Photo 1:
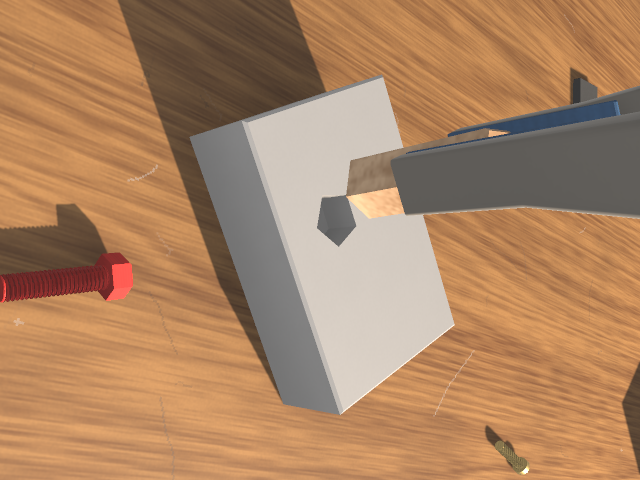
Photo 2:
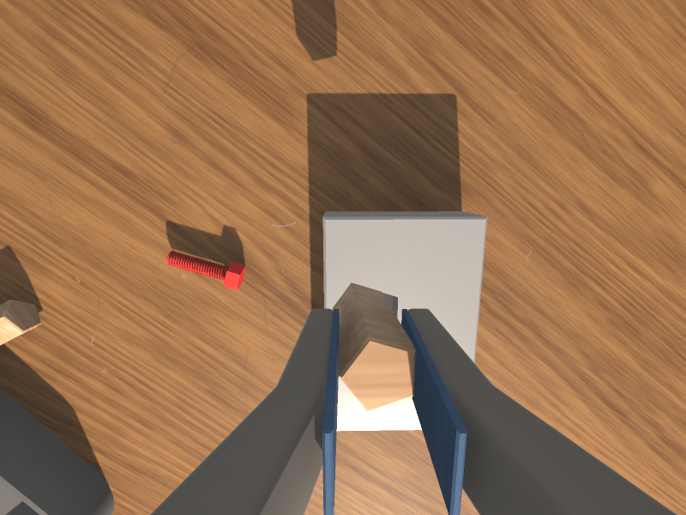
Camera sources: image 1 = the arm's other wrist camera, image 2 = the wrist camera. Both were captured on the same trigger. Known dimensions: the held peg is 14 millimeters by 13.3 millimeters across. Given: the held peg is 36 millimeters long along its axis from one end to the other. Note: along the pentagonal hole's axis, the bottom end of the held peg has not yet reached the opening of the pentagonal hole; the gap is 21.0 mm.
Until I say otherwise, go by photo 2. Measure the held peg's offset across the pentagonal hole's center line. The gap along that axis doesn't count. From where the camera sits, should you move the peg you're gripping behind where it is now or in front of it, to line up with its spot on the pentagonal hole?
Behind

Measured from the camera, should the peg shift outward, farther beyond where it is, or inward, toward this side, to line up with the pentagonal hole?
Outward
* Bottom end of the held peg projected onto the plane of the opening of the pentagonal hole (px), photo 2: (355,285)
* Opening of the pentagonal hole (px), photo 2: (379,309)

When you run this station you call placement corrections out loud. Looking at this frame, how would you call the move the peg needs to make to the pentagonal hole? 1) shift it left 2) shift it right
2
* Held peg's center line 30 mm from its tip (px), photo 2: (376,358)
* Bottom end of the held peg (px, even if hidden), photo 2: (359,306)
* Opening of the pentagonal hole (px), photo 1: (336,218)
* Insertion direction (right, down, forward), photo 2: [-0.02, -0.20, 0.98]

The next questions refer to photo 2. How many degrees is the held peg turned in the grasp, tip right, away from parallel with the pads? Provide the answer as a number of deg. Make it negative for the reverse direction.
-4
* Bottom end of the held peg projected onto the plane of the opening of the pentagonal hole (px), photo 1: (304,196)

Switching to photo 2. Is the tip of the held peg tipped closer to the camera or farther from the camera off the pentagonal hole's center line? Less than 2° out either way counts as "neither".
neither

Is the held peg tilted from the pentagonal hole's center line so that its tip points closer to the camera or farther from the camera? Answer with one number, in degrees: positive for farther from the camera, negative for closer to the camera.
0
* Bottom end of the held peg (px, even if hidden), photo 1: (364,187)
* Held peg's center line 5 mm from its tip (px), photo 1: (380,183)
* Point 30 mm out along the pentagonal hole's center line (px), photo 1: (425,207)

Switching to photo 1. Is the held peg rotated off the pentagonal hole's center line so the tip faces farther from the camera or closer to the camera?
Closer
